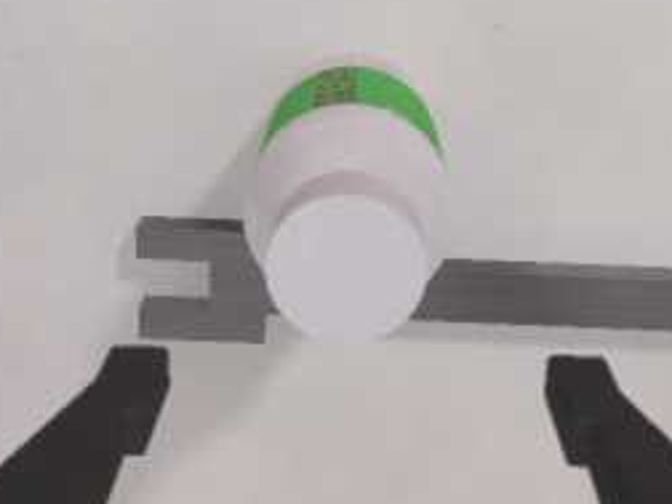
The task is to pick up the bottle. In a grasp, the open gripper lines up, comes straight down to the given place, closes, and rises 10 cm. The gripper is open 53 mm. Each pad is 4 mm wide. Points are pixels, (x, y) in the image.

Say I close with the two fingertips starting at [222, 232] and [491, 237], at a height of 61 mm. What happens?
It's held firmly, and lifts cleanly.
